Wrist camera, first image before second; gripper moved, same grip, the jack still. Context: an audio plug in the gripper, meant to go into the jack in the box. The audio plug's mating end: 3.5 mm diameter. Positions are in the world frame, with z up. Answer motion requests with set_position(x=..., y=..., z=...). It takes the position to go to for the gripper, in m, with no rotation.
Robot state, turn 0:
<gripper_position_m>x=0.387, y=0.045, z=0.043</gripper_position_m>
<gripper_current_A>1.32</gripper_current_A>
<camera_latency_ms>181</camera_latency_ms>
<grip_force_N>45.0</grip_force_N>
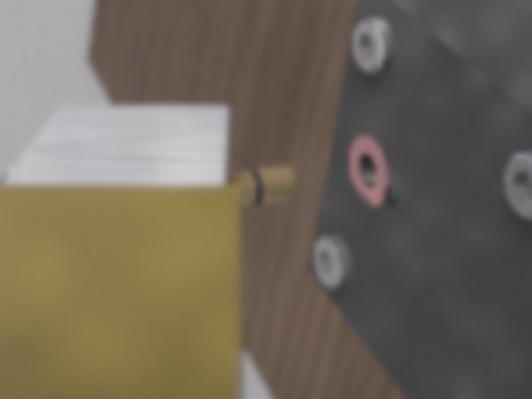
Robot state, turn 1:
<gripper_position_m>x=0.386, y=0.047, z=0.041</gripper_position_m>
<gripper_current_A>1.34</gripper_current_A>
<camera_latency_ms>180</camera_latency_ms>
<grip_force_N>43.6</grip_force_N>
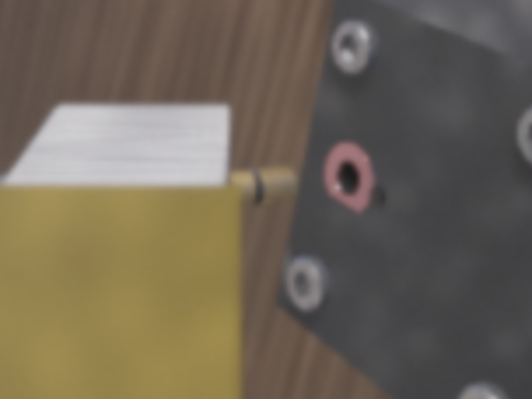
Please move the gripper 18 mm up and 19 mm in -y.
set_position(x=0.386, y=0.028, z=0.059)
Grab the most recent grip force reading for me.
43.6 N
